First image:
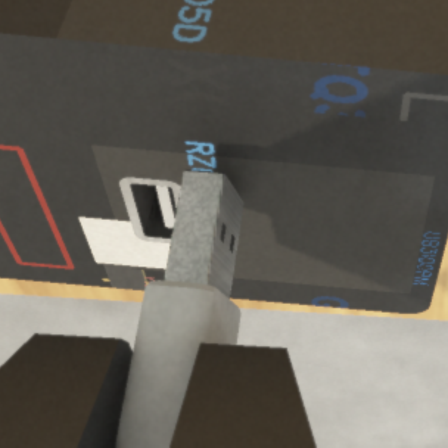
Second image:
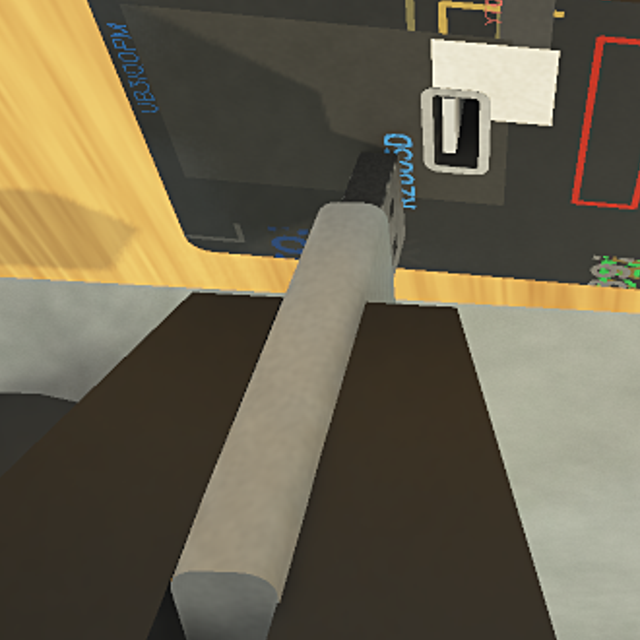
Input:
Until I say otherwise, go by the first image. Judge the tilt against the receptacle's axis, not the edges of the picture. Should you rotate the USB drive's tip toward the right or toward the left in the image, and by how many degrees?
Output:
Toward the right, 3.8°
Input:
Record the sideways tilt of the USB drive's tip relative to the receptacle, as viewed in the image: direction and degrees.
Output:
Left, 3.8°
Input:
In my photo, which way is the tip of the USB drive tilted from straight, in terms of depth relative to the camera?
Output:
Toward the camera
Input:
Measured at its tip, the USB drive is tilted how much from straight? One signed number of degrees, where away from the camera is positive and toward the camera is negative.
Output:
-16.8°
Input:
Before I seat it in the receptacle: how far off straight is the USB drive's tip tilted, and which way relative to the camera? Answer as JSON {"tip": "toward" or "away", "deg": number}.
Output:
{"tip": "toward", "deg": 16.8}
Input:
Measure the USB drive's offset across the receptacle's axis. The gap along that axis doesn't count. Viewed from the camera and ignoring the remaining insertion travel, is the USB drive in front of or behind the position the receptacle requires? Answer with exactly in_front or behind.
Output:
in_front
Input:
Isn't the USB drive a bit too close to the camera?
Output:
Yes
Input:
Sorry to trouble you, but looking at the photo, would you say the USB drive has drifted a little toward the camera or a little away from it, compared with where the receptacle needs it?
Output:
toward
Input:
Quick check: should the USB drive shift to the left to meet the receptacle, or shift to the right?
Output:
It should shift to the left.
